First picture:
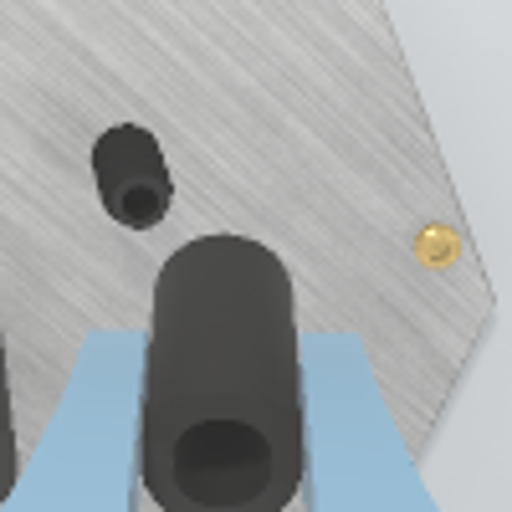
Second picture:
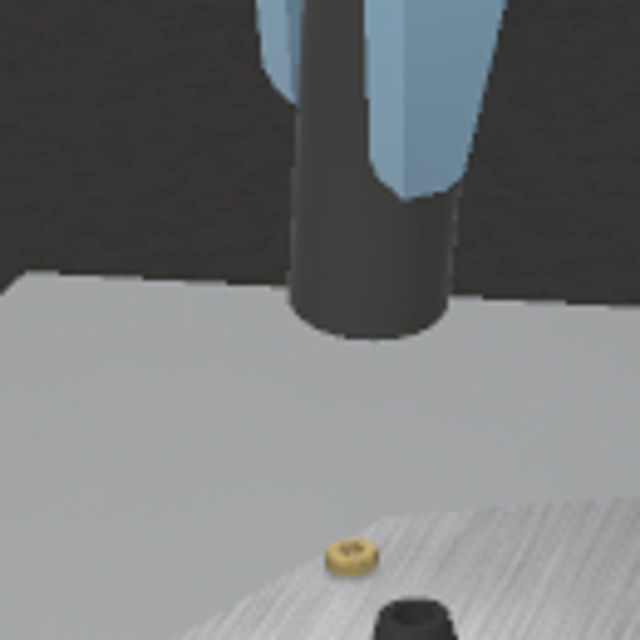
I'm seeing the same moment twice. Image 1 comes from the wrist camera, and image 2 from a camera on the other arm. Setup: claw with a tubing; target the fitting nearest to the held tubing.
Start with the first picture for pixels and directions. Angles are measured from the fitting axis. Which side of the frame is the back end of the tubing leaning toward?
Left
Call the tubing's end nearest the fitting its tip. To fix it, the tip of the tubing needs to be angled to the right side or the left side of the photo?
It needs to be angled to the left side.
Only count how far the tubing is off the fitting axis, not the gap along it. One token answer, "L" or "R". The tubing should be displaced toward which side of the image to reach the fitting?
L
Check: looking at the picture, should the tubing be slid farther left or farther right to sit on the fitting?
Farther left
